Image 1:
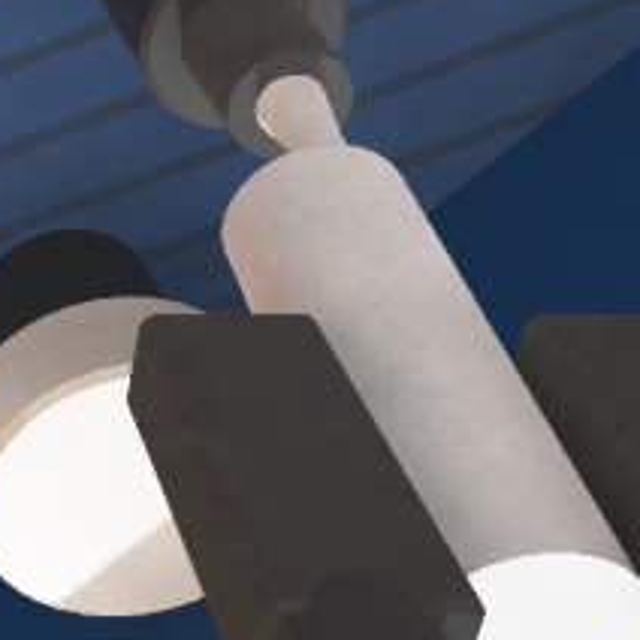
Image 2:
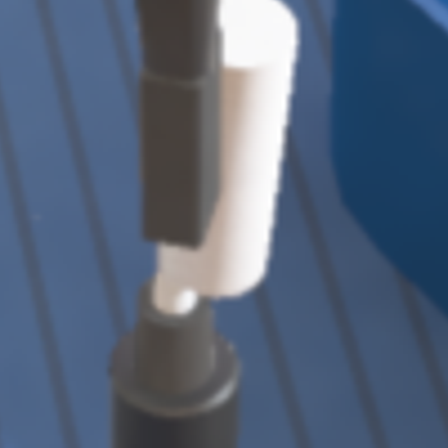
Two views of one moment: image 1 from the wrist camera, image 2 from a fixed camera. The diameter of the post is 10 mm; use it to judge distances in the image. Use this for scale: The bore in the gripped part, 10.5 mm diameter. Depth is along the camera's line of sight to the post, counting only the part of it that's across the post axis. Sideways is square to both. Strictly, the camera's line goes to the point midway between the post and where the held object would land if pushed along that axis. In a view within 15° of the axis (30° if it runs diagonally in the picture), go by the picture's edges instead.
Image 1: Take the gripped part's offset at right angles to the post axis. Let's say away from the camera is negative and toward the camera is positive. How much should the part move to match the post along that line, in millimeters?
+3.7 mm
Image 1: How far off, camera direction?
3.7 mm too far from the camera.
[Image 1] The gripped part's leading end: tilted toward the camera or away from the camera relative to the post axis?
toward
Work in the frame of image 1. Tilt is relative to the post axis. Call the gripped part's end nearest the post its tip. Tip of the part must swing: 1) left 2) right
1
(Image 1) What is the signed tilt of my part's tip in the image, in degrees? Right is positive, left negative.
4°
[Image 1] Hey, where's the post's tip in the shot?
(324,154)
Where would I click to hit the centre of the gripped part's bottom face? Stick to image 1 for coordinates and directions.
(313,217)
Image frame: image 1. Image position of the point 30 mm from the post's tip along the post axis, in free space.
(506,415)
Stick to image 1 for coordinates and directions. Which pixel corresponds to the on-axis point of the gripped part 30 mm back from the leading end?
(468,523)
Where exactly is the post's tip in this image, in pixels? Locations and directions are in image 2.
(173,254)
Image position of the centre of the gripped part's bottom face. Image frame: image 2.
(211,258)
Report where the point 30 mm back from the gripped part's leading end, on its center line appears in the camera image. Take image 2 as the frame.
(233,79)
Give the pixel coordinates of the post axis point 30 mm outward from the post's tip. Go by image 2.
(173,68)
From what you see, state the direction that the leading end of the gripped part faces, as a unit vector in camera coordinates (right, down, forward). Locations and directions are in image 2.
[-0.06, 0.81, 0.58]
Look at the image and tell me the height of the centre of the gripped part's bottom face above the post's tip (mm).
0.7 mm
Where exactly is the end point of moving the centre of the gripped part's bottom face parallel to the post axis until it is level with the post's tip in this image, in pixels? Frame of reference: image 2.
(211,262)
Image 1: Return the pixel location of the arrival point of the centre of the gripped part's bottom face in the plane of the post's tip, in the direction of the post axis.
(310,212)
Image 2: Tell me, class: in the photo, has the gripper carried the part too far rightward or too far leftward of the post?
It has carried it too far rightward.
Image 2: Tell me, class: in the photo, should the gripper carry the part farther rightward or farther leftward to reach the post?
It should carry it farther leftward.
